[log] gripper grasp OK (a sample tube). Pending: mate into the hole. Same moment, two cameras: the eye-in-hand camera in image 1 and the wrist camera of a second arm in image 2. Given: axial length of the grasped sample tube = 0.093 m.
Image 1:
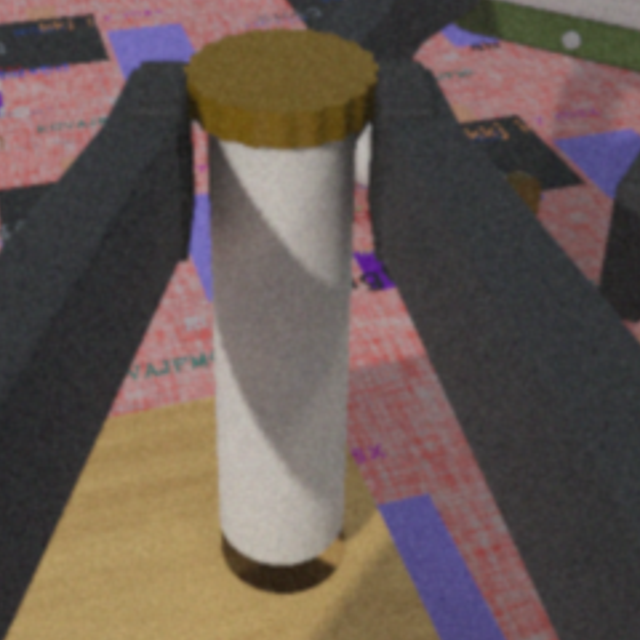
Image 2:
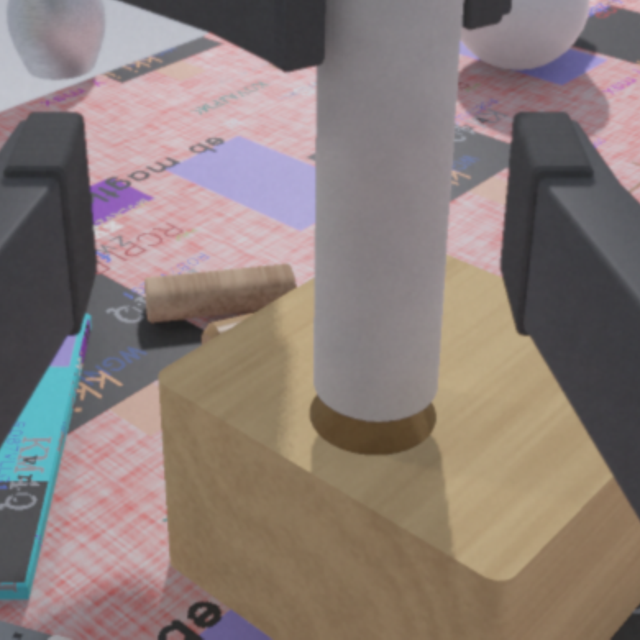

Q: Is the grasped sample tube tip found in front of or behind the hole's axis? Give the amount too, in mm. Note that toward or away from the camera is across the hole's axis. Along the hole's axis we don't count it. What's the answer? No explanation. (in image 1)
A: 0.1 mm behind

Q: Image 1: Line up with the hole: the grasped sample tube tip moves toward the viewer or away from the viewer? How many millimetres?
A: 0.1 mm toward

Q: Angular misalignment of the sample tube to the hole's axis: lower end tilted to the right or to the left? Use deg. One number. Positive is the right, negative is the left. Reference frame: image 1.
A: 0.2
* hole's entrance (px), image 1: (283, 541)
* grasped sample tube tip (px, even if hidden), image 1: (281, 517)
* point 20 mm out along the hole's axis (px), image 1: (283, 463)
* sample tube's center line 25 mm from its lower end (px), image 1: (281, 416)
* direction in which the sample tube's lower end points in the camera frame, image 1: [0.00, 0.88, 0.47]
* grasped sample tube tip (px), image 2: (375, 385)
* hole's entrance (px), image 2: (372, 413)
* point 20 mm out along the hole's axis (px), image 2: (375, 324)
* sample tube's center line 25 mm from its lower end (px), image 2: (379, 269)
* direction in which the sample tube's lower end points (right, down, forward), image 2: [0.00, 0.89, 0.45]
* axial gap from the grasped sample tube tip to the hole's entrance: 6.3 mm
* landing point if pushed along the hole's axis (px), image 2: (374, 413)
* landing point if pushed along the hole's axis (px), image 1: (281, 540)
